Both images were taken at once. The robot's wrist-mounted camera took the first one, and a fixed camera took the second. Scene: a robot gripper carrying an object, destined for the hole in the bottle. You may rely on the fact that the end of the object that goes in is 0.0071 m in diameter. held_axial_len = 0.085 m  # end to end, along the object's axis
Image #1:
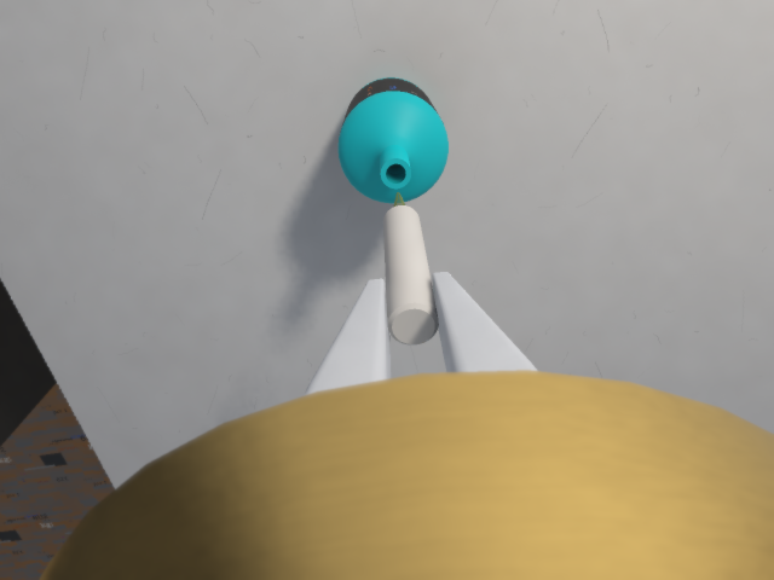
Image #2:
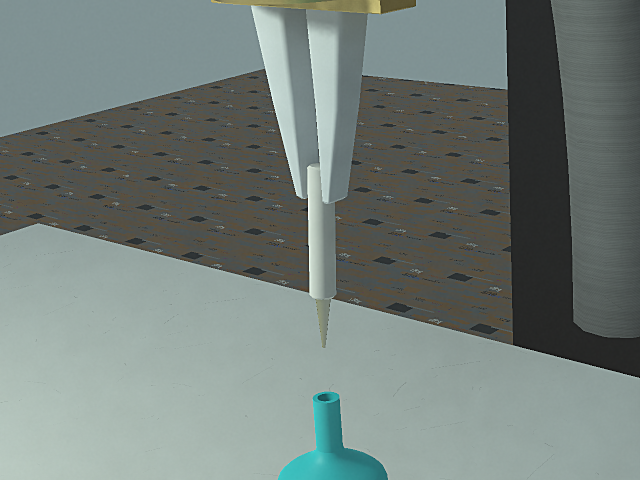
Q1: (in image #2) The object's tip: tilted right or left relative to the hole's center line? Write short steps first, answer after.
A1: Tip at x=323, y=347
50 mm back along its center line: x=322, y=241
If it were straight, that would be at x=316, y=243
The difference has a component of 6.0 px right
At about 2.25 px/mm, that's 6.0 / 2.25 = 2.7 mm
Its rear end leans asin(2.7 / 50) = 3° that way, so its tip points left
Final answer: left
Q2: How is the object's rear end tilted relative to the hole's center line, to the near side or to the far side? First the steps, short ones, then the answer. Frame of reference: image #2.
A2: Tip at x=323, y=347
50 mm back along its center line: x=322, y=241
If it were straight, that would be at x=316, y=243
The difference has a component of 1.9 px to the far side
At about 0.71 px/mm, that's 1.9 / 0.71 = 2.7 mm
Its rear end leans asin(2.7 / 50) = 3° that way, so its tip points to the near side
Final answer: far side
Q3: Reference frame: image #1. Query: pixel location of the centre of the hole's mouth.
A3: x=396, y=173
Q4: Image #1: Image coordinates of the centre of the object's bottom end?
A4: x=398, y=194
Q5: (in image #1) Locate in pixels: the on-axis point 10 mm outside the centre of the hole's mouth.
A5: x=396, y=180
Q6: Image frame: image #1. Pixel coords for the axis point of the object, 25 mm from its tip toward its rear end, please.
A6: x=401, y=221
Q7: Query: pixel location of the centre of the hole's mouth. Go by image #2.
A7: x=326, y=397
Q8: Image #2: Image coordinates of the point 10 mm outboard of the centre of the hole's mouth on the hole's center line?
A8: x=324, y=377
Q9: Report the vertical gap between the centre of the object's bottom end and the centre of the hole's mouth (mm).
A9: 24.8
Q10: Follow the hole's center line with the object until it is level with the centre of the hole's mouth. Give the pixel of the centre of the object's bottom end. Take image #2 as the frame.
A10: x=327, y=396
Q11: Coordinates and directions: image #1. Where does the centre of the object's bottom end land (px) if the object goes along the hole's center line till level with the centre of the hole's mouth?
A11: x=396, y=176
